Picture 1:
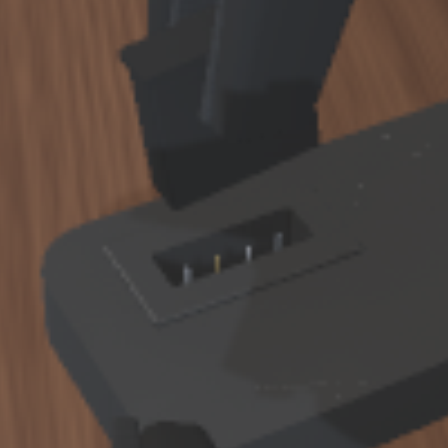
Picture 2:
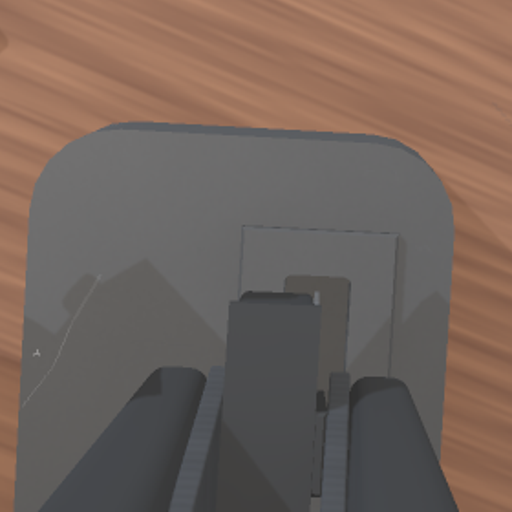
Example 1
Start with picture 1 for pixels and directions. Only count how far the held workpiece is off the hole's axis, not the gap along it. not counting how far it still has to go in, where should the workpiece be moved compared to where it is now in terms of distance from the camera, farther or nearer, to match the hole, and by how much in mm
farther, 5.2 mm

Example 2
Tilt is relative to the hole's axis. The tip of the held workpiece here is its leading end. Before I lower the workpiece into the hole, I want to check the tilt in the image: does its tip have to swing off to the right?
No

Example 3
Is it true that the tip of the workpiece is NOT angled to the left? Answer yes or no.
yes
